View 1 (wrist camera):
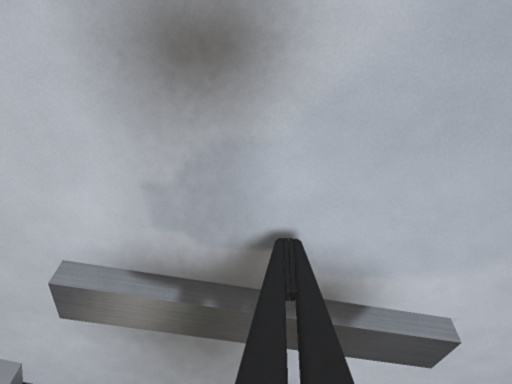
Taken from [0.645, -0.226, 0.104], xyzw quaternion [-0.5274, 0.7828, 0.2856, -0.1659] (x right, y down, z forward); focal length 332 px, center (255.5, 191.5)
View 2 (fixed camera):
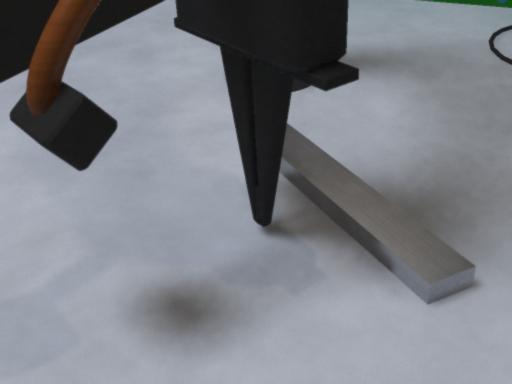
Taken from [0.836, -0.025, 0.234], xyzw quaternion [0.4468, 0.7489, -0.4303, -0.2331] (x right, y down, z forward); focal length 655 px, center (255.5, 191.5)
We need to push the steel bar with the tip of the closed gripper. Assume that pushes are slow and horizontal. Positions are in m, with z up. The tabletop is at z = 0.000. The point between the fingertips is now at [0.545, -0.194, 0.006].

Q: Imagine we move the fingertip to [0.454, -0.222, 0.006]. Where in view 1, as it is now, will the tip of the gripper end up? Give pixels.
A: [388, 336]

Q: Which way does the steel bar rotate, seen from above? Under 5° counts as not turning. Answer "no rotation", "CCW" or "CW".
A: CW
